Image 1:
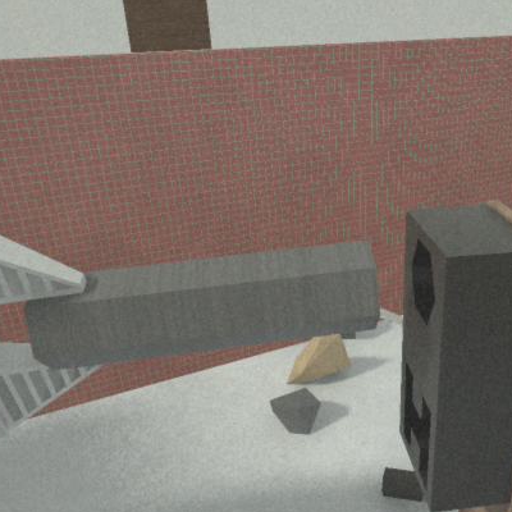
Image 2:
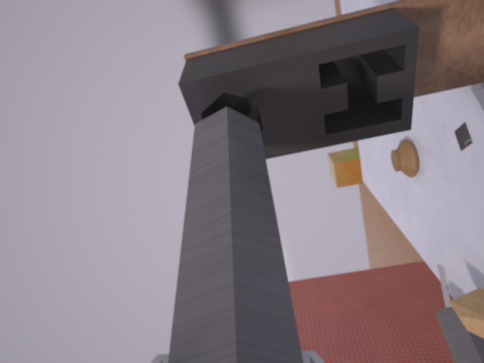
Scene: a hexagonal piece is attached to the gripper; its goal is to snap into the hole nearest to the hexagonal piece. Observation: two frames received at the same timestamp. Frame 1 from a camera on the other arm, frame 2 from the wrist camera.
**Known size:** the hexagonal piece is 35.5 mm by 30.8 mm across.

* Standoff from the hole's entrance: 21 mm
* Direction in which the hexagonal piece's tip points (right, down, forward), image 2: [-0.07, -0.62, 0.78]
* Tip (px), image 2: (227, 139)
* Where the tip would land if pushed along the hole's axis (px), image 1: (424, 281)
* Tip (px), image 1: (371, 285)
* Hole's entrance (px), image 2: (232, 121)
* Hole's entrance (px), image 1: (422, 281)
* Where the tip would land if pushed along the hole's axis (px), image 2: (228, 118)
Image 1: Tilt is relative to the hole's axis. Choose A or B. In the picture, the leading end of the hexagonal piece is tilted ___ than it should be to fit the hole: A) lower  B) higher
B
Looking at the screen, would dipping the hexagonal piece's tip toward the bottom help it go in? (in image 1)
Yes
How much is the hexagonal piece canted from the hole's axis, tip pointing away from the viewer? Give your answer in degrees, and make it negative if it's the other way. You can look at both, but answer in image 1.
-1
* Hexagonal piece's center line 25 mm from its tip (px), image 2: (228, 169)
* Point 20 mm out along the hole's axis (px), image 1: (373, 285)
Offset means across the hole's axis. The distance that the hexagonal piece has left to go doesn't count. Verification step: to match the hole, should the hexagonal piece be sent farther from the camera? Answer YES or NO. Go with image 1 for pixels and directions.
YES
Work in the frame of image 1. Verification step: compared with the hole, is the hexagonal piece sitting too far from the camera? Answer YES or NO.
NO
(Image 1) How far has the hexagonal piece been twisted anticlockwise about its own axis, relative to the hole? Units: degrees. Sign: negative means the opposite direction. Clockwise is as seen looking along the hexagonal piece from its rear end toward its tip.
-14
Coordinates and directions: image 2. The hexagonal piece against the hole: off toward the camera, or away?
toward the camera
